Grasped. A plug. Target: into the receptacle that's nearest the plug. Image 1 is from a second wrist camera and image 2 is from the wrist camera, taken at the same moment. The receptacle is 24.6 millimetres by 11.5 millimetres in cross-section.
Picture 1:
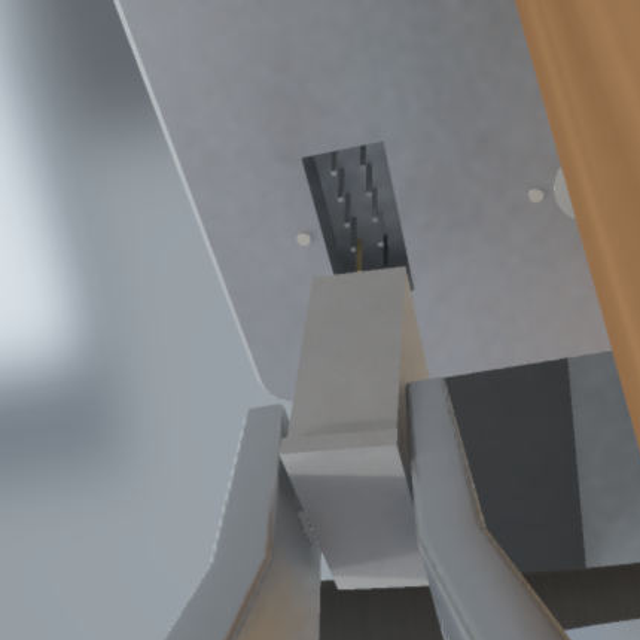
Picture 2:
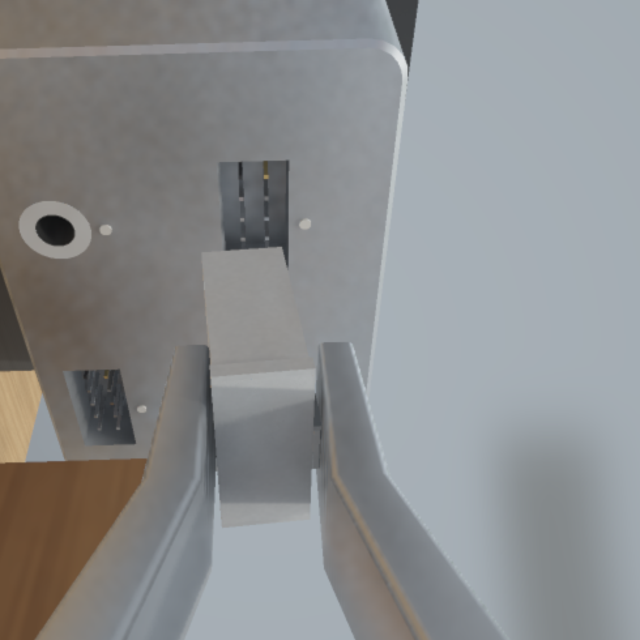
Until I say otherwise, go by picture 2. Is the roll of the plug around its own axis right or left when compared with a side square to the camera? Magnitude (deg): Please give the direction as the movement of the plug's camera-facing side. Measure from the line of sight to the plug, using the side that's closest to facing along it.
5° right

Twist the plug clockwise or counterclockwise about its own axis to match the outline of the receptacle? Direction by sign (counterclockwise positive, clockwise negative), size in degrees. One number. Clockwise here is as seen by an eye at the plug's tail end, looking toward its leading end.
1

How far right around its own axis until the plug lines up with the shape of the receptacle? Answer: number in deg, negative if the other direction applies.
-1

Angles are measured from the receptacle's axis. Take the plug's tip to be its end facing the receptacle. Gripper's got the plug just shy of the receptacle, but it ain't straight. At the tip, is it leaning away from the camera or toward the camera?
Away

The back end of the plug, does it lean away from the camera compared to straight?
No

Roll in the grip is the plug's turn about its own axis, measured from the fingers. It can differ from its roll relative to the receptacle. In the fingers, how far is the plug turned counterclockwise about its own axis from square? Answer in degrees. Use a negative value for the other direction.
0

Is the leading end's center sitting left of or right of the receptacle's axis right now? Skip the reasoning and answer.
Left

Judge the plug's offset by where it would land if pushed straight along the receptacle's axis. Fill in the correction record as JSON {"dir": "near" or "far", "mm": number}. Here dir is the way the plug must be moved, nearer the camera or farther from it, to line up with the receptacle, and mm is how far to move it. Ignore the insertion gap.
{"dir": "far", "mm": 2.1}
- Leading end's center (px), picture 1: [378, 344]
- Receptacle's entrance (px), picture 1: [360, 227]
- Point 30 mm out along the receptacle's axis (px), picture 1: [359, 354]
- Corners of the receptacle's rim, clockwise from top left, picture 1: [301, 157], [383, 141], [414, 290], [341, 303]
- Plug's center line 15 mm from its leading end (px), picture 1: [371, 437]
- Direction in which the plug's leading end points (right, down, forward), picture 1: [0.07, -0.75, 0.66]
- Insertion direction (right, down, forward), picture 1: [0.01, -0.66, 0.75]
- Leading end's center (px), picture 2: [244, 319]
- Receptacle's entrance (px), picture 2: [254, 224]
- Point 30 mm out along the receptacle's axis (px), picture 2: [258, 350]
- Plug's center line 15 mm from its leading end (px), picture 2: [254, 388]
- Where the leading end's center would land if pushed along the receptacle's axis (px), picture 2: [242, 214]
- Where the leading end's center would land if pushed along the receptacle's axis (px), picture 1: [377, 237]

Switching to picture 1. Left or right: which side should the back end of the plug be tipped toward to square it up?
Right

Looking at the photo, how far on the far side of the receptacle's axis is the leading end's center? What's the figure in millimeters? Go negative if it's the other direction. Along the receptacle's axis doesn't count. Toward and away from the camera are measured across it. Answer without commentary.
1.7
